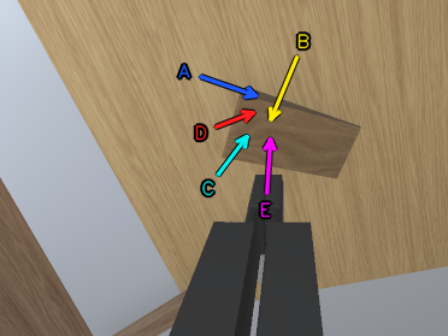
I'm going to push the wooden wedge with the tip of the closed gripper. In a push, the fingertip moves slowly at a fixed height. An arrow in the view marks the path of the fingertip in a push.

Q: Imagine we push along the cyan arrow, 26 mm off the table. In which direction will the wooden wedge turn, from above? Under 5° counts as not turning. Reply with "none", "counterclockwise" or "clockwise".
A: clockwise

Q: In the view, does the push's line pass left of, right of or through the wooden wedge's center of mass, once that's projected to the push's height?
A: Left of it

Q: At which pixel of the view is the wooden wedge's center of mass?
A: [277, 133]
